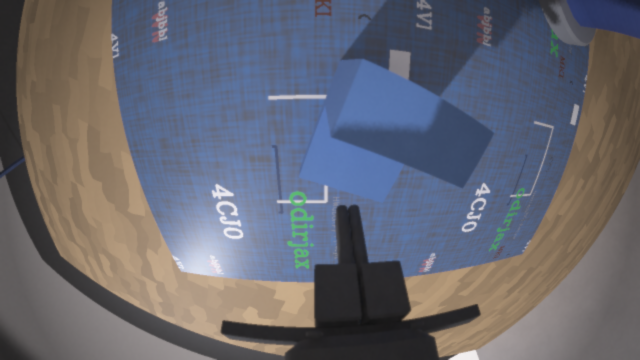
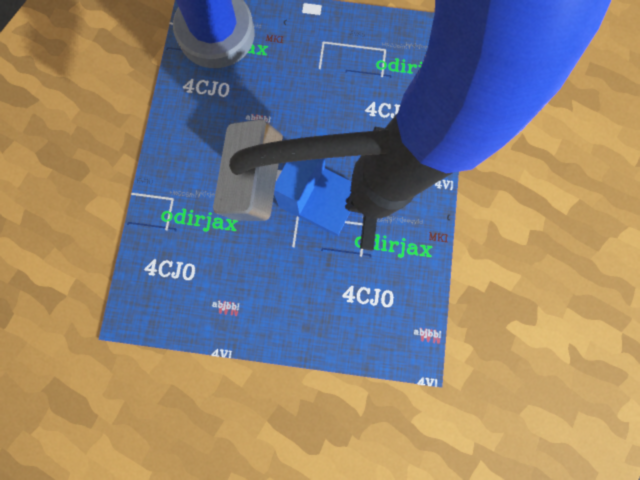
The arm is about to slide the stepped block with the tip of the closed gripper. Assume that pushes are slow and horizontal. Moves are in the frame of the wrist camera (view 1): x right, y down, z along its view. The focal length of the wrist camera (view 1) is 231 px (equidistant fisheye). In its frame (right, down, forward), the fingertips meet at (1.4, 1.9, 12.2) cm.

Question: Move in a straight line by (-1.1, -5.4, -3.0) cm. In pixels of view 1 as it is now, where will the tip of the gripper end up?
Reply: (328, 95)

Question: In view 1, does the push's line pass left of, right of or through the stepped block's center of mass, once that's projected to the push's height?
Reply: Left of it

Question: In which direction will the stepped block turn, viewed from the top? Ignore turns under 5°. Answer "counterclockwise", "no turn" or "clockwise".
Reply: clockwise
